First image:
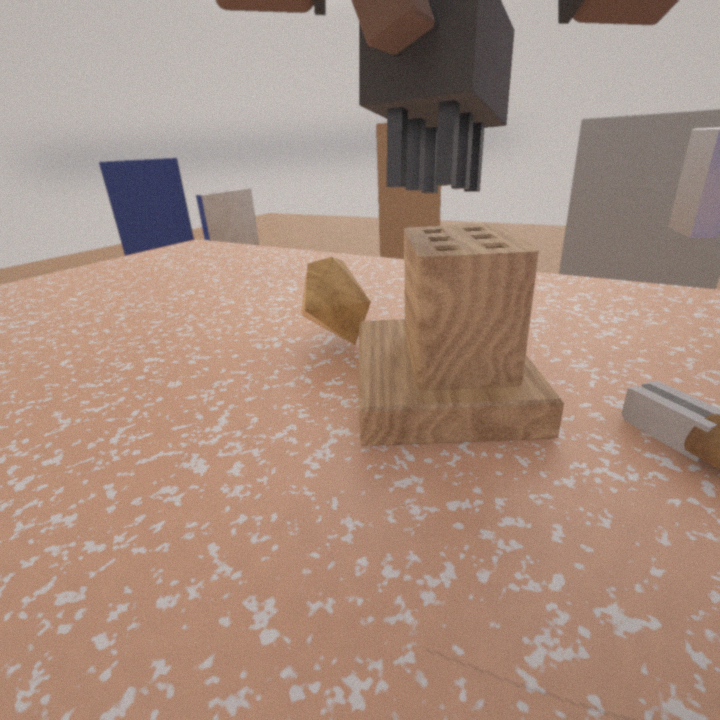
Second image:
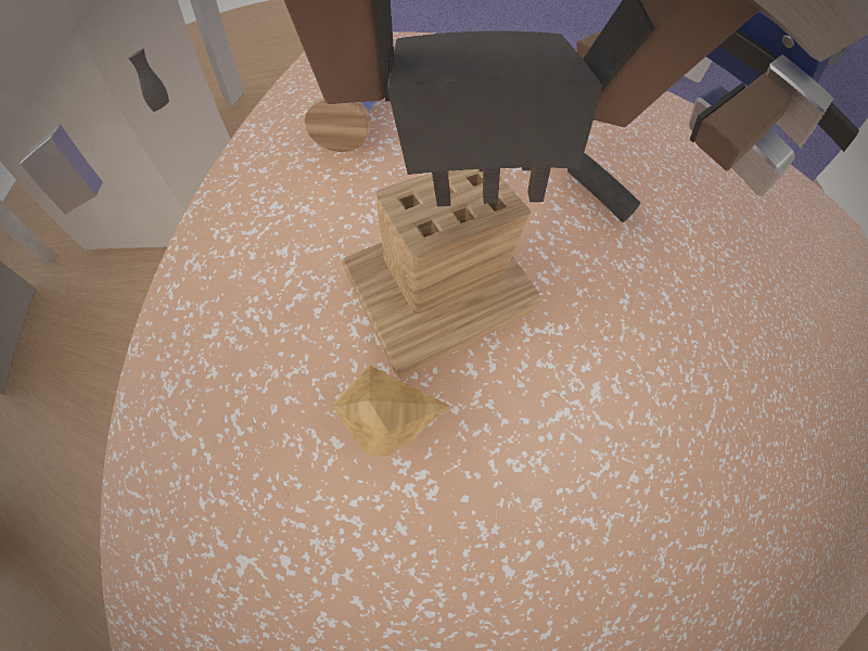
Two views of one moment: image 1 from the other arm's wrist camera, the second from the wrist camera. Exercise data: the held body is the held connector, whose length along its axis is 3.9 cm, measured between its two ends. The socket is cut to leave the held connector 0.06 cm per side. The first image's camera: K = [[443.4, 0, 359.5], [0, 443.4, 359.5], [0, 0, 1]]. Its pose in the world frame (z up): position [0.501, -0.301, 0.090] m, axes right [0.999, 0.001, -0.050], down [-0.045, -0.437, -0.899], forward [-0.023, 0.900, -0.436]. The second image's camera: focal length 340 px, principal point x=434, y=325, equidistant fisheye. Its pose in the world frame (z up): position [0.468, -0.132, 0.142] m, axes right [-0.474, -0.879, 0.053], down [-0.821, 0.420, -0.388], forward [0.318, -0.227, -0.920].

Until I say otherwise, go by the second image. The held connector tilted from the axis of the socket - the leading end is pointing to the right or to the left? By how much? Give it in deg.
right, 9 degrees

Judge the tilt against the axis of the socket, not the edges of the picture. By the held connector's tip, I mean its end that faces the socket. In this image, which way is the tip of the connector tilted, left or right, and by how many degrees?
Right, 9 degrees

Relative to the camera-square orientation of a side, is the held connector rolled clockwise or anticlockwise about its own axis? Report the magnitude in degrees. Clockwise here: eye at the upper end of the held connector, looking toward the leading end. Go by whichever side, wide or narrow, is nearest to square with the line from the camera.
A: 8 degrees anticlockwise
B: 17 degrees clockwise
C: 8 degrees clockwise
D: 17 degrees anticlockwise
A

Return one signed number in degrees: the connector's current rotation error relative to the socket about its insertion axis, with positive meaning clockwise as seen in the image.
27

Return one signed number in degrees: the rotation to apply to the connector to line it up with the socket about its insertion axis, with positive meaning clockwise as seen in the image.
-27

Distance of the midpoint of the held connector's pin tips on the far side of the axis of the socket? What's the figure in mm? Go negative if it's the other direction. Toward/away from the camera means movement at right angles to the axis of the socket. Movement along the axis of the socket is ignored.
-3.4

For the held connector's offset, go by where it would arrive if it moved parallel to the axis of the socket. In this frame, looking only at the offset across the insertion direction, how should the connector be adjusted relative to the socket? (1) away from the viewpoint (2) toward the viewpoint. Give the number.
1

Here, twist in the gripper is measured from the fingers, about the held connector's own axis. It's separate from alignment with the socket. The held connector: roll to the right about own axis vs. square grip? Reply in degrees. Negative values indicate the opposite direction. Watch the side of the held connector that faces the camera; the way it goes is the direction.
0

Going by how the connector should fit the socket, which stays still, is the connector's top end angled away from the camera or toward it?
The top end is angled 4 degrees toward the camera.
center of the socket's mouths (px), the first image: x=462, y=237
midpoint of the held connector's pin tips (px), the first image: x=436, y=189
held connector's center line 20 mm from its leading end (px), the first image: x=440, y=100
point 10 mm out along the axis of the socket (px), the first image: x=464, y=199
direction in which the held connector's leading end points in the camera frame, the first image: [0.00, 0.96, 0.29]
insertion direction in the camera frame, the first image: [0.05, 0.90, 0.44]
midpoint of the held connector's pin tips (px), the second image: x=487, y=182
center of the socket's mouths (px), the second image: x=454, y=200
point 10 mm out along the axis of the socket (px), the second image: x=457, y=176
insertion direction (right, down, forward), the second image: [-0.05, 0.39, 0.92]
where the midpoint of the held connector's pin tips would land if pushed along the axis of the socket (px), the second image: x=479, y=213
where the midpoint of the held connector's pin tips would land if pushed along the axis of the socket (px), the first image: x=435, y=242

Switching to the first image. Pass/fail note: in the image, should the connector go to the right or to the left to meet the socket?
To the right

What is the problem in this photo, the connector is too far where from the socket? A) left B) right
A

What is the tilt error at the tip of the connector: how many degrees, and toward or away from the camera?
9° toward the camera

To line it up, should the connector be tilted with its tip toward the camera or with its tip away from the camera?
Tilt it 9° with its tip away from the camera.
